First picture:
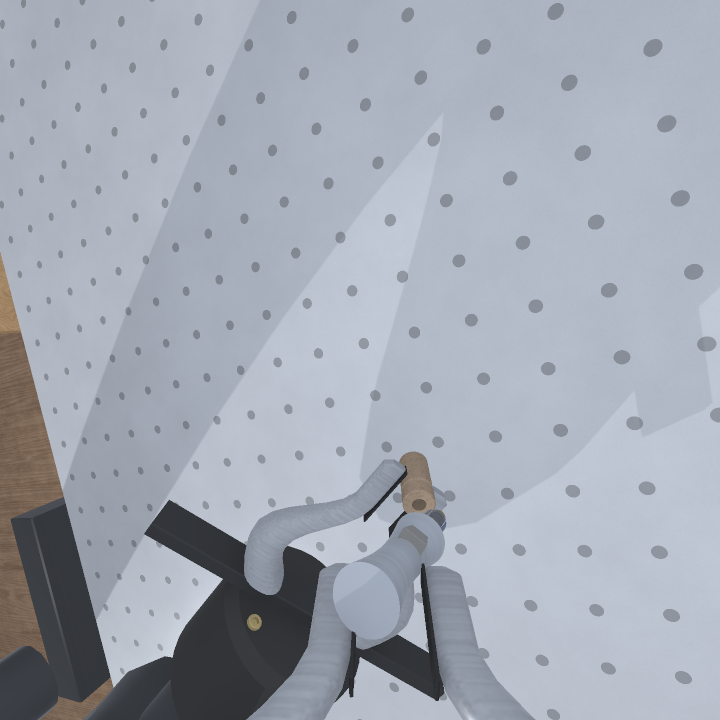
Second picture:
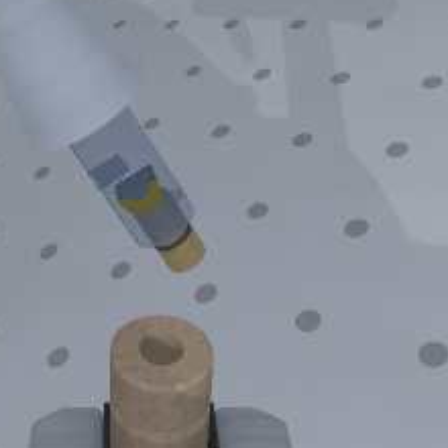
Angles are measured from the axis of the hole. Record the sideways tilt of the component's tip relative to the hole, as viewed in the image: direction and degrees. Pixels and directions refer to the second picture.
Right, 31.7°
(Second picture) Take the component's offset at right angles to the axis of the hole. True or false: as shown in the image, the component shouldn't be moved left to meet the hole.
False
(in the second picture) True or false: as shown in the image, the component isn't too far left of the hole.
True
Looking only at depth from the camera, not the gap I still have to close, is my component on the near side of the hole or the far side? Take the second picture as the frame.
It's on the far side.
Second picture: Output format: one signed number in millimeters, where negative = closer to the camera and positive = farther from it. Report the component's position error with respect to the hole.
4.6
